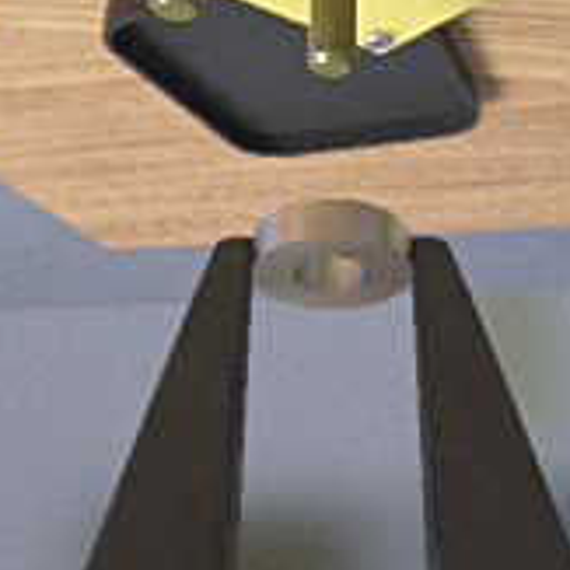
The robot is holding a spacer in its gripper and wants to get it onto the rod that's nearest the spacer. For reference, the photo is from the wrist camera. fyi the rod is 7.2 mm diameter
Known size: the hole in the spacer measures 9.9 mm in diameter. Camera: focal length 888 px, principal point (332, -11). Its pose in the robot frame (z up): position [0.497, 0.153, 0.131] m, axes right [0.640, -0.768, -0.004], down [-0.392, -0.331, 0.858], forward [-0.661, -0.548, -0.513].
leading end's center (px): (332, 237)
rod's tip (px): (332, 69)
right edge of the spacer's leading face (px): (410, 237)
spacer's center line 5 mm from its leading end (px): (332, 273)
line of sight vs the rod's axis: 64.2°
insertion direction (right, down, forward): [0.00, -0.86, 0.51]
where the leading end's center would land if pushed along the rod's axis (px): (332, 70)
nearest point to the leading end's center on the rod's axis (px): (332, 235)
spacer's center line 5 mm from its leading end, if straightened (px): (332, 276)
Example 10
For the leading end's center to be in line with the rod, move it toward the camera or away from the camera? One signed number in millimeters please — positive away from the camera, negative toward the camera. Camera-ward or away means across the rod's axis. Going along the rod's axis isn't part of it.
-1
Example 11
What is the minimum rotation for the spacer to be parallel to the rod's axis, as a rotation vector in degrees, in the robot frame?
[8, -10, 0]
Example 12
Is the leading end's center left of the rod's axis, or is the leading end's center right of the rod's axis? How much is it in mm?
0 mm
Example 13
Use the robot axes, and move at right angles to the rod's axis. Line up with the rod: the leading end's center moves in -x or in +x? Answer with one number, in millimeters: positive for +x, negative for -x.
0
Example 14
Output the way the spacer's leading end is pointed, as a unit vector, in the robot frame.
[-0.17, -0.13, -0.98]
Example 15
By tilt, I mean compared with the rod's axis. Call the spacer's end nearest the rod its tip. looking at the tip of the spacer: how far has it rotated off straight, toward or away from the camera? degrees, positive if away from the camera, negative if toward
+12.3°
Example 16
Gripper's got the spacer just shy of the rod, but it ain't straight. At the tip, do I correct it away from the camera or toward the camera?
Toward
